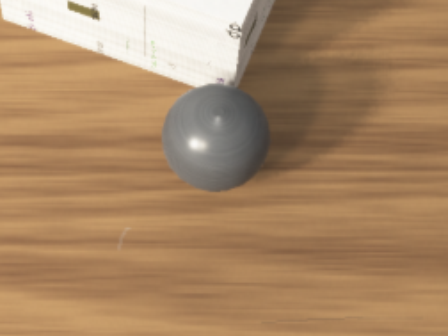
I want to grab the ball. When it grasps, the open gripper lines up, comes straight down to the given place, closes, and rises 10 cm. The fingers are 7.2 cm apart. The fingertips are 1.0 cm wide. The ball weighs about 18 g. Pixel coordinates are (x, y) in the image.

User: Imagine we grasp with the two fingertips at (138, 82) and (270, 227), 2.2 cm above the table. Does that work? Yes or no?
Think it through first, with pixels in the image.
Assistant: Way in: clear.
The fingers overlap it by 1.6 cm from their tips.
Width at the pads: 3.6 cm
Once gripped, the pads press on it about 20° from head-on.
Weight: about 18 g
Center of mass: (215, 137), 0.8 cm horizontally from the middle of where it's gripped
The pads can hold that.
Answer: Yes
